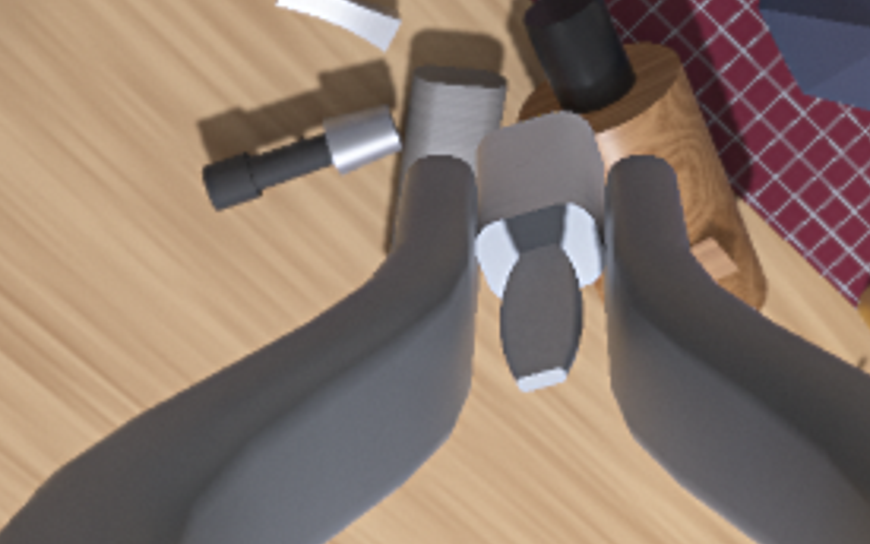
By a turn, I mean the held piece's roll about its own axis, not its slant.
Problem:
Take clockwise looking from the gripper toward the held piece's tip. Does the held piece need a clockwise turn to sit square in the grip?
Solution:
Yes
